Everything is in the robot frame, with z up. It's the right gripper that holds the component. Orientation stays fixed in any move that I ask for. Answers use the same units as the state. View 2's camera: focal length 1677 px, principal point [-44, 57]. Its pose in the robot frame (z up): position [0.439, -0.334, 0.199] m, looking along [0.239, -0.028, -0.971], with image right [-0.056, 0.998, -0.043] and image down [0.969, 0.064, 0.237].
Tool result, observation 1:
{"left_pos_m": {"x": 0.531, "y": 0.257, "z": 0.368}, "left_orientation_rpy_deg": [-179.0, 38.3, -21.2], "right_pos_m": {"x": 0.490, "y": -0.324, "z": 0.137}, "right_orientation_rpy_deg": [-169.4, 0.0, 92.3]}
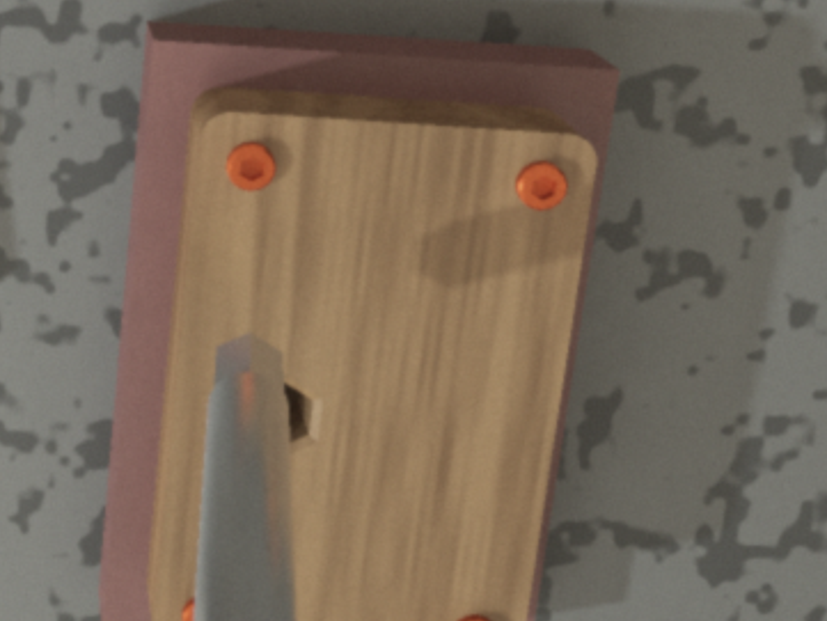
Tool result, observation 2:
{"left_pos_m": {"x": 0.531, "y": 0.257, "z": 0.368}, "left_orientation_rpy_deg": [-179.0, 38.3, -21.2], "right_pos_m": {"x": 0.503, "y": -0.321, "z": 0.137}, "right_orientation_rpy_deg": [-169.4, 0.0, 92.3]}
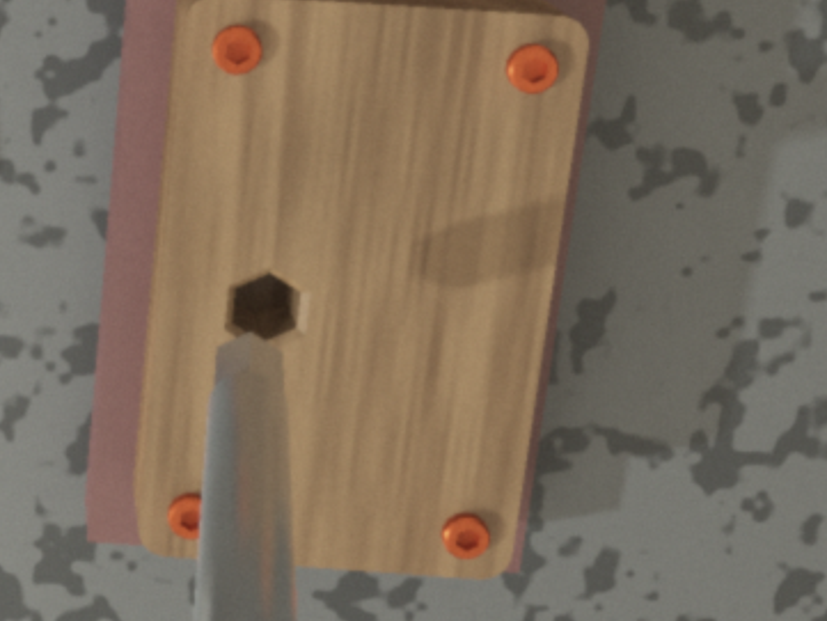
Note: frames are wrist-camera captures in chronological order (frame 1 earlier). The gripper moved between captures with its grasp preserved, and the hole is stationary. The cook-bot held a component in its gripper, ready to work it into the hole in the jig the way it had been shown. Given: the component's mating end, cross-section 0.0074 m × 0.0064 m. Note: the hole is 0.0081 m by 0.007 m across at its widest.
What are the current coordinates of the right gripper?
{"x": 0.503, "y": -0.321, "z": 0.137}
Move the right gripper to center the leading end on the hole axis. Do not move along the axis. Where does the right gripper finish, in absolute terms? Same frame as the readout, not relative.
{"x": 0.503, "y": -0.317, "z": 0.137}
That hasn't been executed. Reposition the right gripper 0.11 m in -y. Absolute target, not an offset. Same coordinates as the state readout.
{"x": 0.503, "y": -0.431, "z": 0.137}
